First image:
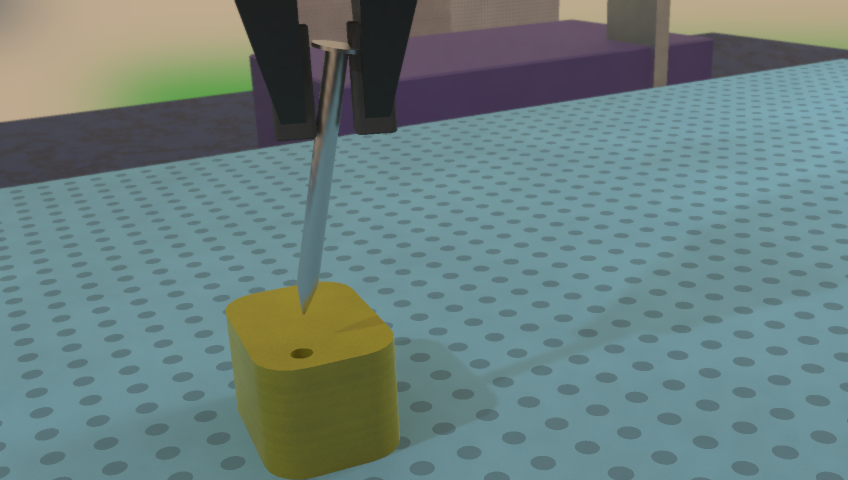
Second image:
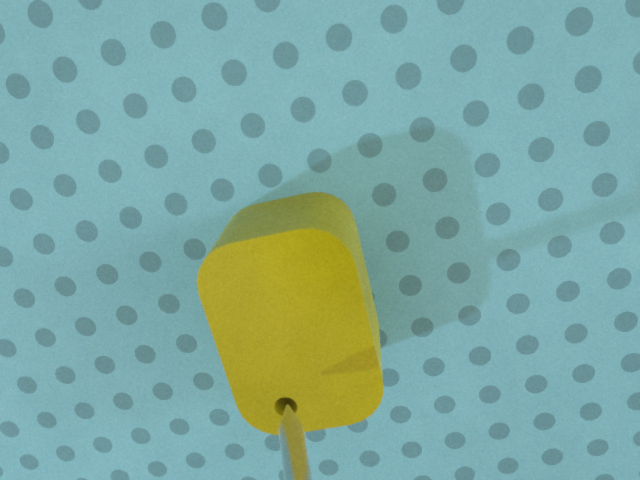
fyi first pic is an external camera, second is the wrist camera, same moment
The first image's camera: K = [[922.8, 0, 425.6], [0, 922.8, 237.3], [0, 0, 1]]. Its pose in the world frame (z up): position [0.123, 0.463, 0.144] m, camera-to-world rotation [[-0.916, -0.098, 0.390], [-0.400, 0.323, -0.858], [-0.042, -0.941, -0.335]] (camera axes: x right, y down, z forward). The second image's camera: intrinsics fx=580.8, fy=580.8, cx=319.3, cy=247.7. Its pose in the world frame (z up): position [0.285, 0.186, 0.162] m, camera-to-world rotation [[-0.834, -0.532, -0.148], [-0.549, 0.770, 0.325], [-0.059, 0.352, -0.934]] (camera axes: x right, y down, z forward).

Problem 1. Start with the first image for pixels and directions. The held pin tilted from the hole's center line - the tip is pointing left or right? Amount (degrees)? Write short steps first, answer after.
Tip at (303, 313)
50 mm back along its center line: (326, 135)
If it were straight, that would be at (286, 134)
The difference has a component of 39.1 px right
At about 3.95 px/mm, that's 39.1 / 3.95 = 9.9 mm
Its tail end leans asin(9.9 / 50) = 11° that way, so its tip points left
Answer: Left, 11 degrees
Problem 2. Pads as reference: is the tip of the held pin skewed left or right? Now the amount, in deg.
Left, 11 degrees
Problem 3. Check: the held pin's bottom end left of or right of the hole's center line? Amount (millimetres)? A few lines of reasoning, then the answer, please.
Tip at (303, 313), hole at (301, 353)
Gap along the axis ≈ 8.6 mm
Pushed straight in, it lands at (306, 342)
Its miss has a component of 5.6 px right
Scale that way ≈ 3.71 px/mm
Offset = 5.6 / 3.71 = 1.5 mm
Answer: Right, 1.5 mm
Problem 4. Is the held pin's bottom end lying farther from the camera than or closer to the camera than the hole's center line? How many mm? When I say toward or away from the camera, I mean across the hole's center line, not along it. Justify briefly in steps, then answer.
The first image: tip at (303, 313), hole at (301, 353)
The second image: tip at (287, 406), hole at (285, 407)
Let g be the gap along the axis, d the offset away from the first image's camera, and s the offset to the right in the first image
s ≈ 1.5 mm
In the first image it looks 10.6 mm out along the axis: 0.9 g + 0.44 d = 10.6
In the second image it looks -0.3 mm out along the axis: 0.6 g - 0.79 d - 0.14 s = -0.3
Solving: g = 8.5 mm, d = 6.6 mm
Answer: Farther, 6.6 mm
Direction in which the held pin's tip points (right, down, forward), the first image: [-0.16, 0.94, 0.31]
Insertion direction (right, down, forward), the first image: [0.04, 0.94, 0.34]
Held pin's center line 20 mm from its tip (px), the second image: (295, 462)
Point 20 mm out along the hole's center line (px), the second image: (276, 458)
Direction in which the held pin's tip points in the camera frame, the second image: [-0.14, -0.36, 0.92]
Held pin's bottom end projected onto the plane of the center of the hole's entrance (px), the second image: (291, 386)
